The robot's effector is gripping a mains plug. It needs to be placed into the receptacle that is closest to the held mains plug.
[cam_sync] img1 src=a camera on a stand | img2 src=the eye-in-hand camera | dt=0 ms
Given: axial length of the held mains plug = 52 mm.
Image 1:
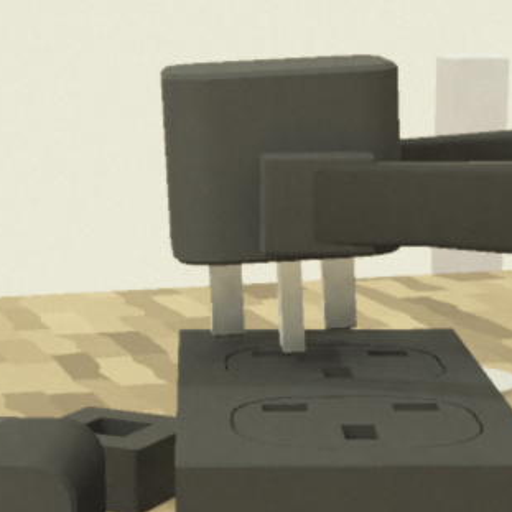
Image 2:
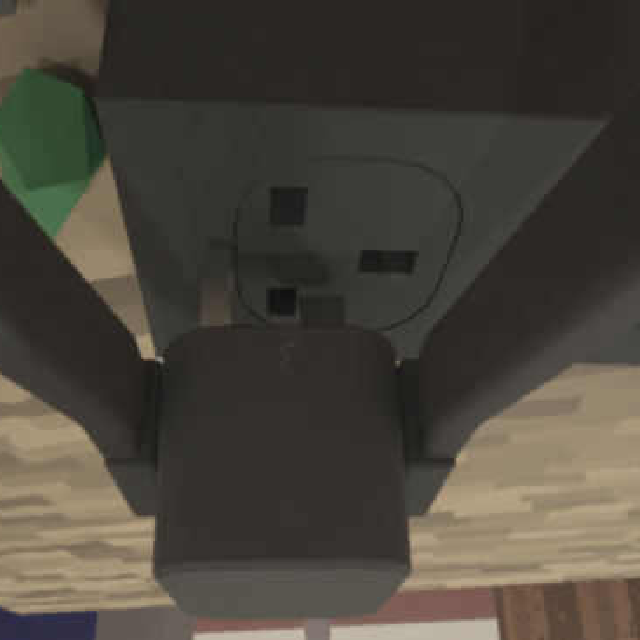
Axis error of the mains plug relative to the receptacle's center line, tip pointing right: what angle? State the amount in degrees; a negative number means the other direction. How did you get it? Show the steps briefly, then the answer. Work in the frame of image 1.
Tip at (288, 341)
50 mm back along its center line: (276, 77)
If it were straight, that would be at (290, 76)
The difference has a component of 13.9 px left
At about 5.4 px/mm, that's 13.9 / 5.4 = 2.6 mm
Its tail end leans asin(2.6 / 50) = 3° that way, so its tip points right
Answer: 3
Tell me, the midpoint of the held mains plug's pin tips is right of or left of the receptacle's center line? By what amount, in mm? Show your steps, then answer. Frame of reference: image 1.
Tip at (288, 341), receptacle at (334, 363)
Gap along the axis ≈ 2.2 mm
Pushed straight in, it lands at (288, 352)
Its miss has a component of 45.6 px left
Scale that way ≈ 5.29 px/mm
Offset = 45.6 / 5.29 = 8.6 mm
Answer: Left, 8.6 mm
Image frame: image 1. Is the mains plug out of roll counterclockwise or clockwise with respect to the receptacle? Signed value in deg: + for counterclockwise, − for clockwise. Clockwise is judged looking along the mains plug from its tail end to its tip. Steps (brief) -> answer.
Across its tip, its midline runs from (215, 346) to (362, 336)
Matched to the receptacle, that would run from (215, 345) to (362, 337)
So it's rolled about 2° counterclockwise
Answer: 2
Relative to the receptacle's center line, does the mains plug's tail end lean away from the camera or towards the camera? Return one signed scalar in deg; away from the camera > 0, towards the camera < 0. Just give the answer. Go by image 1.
-1
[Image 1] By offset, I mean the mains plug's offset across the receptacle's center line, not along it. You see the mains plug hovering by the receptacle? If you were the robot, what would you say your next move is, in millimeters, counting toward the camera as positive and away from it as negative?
+9.8 mm
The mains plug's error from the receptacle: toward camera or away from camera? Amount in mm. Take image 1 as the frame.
Away from camera, 9.8 mm.
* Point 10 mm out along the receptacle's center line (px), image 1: (334, 311)
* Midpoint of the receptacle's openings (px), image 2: (342, 260)
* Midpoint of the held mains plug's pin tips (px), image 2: (277, 301)
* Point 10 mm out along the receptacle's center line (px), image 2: (344, 310)
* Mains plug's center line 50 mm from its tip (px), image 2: (281, 583)
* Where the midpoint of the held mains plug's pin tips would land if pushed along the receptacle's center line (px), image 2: (277, 290)
